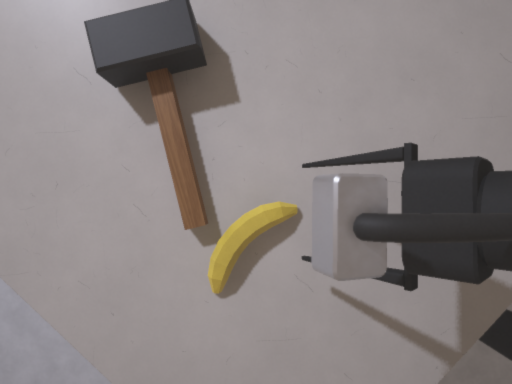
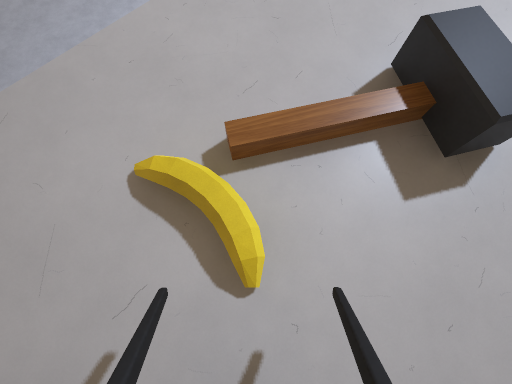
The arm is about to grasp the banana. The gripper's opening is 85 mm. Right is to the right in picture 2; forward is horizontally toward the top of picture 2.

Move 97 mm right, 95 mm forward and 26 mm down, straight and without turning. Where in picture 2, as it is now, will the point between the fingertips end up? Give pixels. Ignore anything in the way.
[380, 153]

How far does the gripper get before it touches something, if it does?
All the way

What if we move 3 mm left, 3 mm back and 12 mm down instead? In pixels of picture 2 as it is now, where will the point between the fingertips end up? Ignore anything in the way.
[244, 295]
